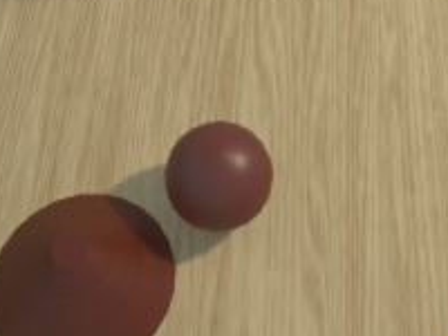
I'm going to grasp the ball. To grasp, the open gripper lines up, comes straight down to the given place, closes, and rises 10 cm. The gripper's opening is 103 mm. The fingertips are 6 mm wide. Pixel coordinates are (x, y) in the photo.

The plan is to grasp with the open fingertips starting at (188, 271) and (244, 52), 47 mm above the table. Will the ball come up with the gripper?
No.
